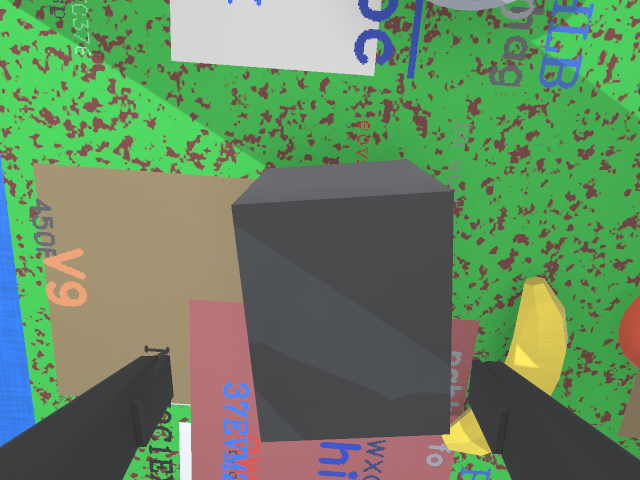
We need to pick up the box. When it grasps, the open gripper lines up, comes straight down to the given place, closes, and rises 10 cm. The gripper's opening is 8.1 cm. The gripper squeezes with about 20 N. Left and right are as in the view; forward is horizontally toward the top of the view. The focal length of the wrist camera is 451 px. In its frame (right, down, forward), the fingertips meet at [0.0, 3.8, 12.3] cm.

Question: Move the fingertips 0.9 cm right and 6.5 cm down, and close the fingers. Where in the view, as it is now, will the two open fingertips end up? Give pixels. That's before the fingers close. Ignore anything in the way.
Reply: [246, 286] and [444, 289]

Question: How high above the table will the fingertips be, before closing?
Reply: 5.0 cm

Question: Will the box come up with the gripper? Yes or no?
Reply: Yes
